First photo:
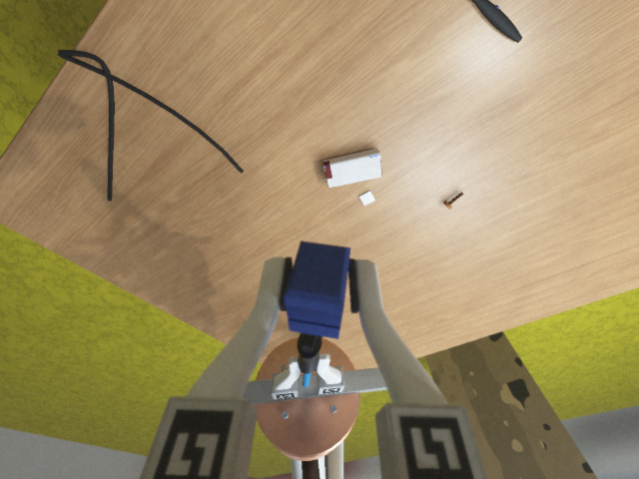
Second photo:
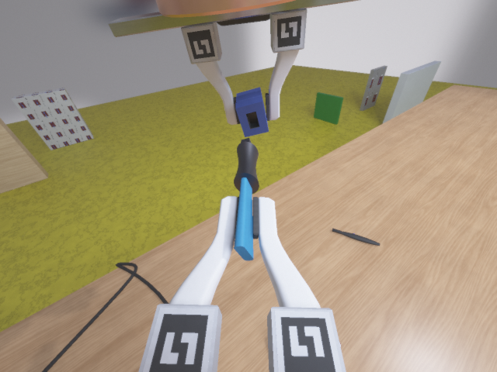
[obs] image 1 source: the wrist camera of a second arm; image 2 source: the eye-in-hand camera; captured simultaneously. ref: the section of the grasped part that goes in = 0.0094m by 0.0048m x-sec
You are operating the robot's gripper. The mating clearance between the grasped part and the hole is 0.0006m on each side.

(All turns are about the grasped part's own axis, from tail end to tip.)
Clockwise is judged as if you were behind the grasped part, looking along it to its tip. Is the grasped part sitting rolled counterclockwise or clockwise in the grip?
Counterclockwise
